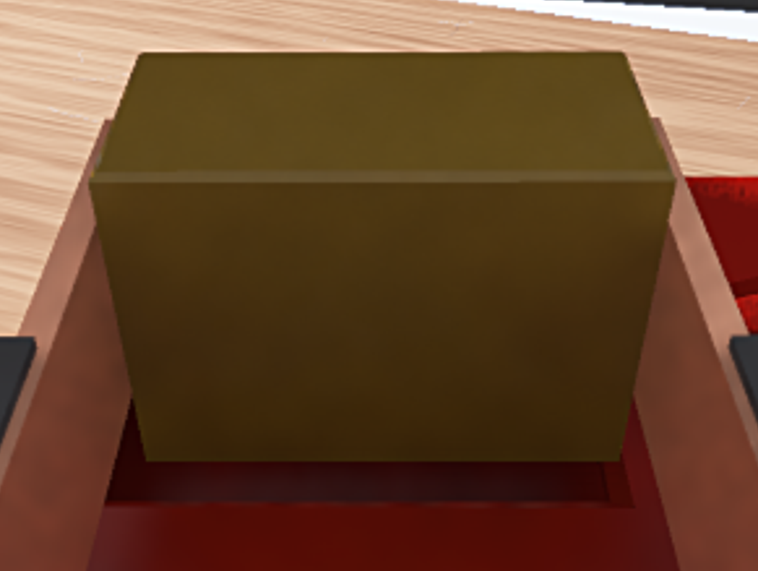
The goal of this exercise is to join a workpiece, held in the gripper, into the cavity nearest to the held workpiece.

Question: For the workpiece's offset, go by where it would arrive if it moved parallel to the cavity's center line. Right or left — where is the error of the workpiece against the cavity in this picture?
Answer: Right
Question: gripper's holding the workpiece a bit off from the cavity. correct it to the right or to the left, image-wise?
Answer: to the left
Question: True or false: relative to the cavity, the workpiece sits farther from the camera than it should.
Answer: True
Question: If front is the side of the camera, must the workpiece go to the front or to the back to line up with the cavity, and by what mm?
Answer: To the front, 1 mm.
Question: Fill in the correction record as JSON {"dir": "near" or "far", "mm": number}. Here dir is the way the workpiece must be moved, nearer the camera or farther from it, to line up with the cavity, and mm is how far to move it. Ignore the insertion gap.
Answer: {"dir": "near", "mm": 1}
